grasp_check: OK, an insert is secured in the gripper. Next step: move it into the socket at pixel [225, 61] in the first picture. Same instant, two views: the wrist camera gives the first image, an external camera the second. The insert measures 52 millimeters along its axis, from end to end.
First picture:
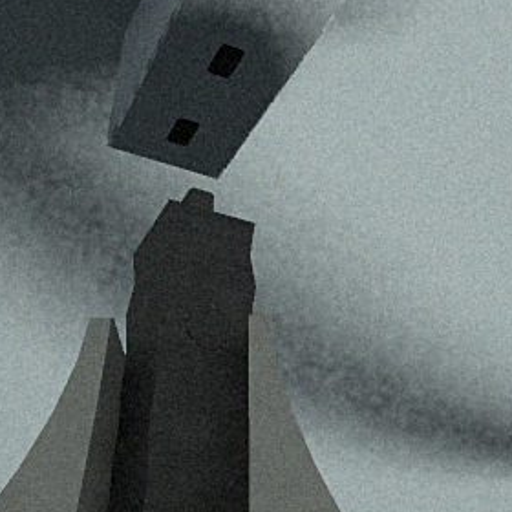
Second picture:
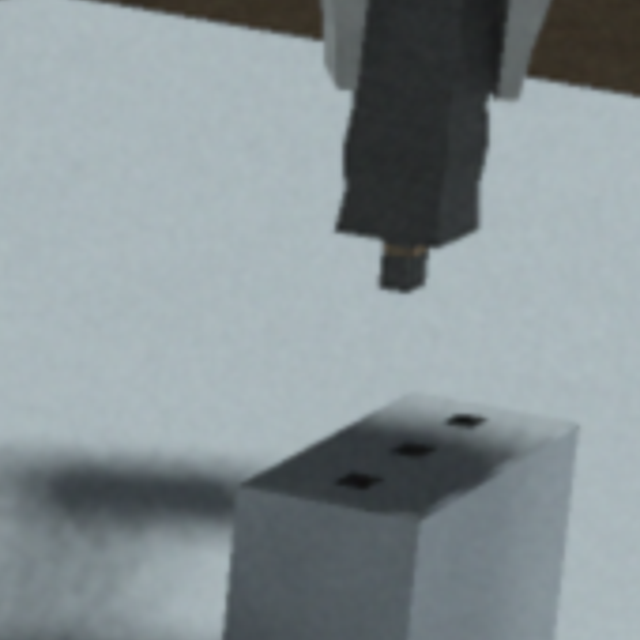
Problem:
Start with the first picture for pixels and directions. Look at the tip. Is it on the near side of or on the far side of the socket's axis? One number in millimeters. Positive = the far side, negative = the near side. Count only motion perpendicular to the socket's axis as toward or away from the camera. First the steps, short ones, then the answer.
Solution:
The first picture: tip at (194, 201), socket at (225, 61)
The second picture: tip at (401, 287), socket at (413, 450)
Let g be the gap along the axis, d the offset away from the first picture's camera, and s the offset to the right in the first picture
s ≈ -3.8 mm
In the first picture it looks 20.8 mm out along the axis: 0.66 g + 0.75 d + 0.02 s = 20.8
In the second picture it looks 18.7 mm out along the axis: 0.97 g - 0.24 d + 0.01 s = 18.7
Solving: g = 21.5 mm, d = 8.9 mm
So: 8.9
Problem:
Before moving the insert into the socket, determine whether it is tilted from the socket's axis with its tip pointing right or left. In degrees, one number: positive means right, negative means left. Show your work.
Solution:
Tip at (194, 201)
30 mm back along its center line: (183, 398)
If it were straight, that would be at (183, 398)
The difference has a component of 0.3 px left
At about 8.29 px/mm, that's 0.3 / 8.29 = 0.0 mm
Its tail end leans asin(0.0 / 30) = 0° that way
So: 0
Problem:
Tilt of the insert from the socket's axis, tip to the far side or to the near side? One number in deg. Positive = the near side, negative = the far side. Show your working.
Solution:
If it were straight, the insert would be seen about 53° from end-on
It's seen about 53° from end-on
Its tail end leans 53 - 53 = 0°
So: 0
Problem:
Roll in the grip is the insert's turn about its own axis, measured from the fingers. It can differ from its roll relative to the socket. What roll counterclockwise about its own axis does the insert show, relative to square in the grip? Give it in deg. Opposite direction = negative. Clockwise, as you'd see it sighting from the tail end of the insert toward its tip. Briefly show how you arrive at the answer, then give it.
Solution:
Across its tip, its midline runs from (182, 198) to (207, 205)
Square in the fingers, that would run from (181, 201) to (208, 201)
So it's rolled about 26° clockwise
So: -26
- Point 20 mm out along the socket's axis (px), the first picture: (223, 155)
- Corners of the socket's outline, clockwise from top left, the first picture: (222, 42), (246, 51), (228, 79), (205, 71)
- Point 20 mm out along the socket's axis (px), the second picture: (430, 286)
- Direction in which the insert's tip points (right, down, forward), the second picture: [-0.07, 0.97, 0.24]
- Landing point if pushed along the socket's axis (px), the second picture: (383, 465)
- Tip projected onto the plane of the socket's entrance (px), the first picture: (200, 100)
